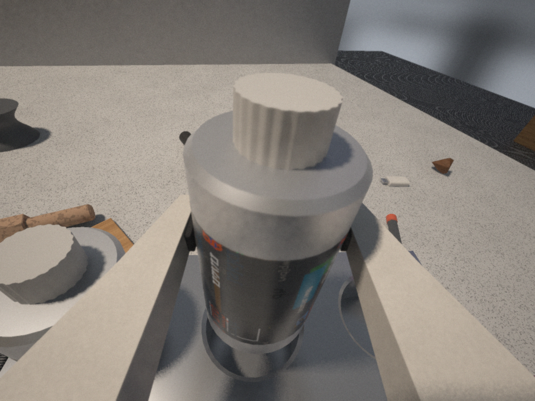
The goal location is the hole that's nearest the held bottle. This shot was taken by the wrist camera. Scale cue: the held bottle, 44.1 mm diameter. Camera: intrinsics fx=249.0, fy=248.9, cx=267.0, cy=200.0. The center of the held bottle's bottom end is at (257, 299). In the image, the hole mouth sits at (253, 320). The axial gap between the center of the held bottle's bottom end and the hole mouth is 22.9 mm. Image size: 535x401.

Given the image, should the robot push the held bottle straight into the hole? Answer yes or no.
Yes. It's lined up and straight, so push it straight in.
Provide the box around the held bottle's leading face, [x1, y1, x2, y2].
[211, 260, 302, 349]
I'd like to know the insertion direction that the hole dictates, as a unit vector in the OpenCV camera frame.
[-0.09, 0.74, 0.67]
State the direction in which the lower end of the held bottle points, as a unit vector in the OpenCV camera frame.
[-0.10, 0.74, 0.67]
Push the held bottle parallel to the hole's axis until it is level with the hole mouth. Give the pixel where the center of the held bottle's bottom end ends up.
(254, 320)
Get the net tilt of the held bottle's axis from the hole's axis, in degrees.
0°
